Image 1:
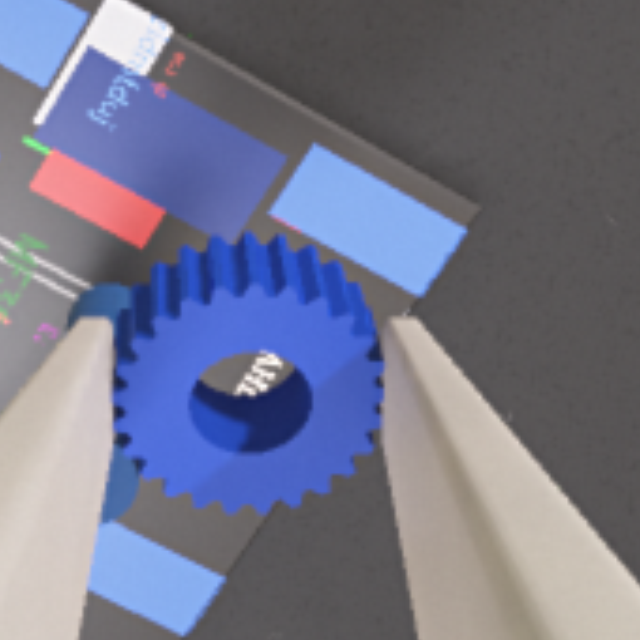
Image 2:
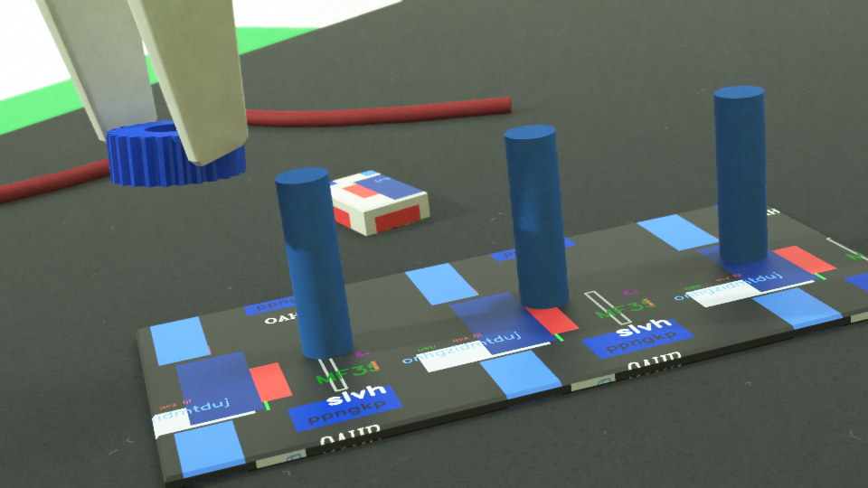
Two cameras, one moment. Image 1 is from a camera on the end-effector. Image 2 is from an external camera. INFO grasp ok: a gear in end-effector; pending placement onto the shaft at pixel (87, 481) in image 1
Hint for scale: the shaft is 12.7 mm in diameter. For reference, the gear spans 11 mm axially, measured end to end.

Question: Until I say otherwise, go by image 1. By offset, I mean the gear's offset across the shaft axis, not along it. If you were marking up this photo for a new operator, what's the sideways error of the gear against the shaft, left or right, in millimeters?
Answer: Right, 18.2 mm
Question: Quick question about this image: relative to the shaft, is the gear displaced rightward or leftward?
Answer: It's displaced rightward.
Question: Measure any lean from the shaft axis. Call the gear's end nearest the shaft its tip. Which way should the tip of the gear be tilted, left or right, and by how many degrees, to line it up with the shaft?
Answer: Right, 2 degrees
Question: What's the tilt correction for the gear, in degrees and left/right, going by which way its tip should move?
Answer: 2° right
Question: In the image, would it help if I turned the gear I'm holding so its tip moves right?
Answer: Yes
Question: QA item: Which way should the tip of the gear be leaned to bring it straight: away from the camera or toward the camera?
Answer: The tip should be leaned 7° away from the camera.
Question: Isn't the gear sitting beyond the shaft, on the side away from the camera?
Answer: No
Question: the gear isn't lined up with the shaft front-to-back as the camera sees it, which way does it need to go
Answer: back, away from the camera
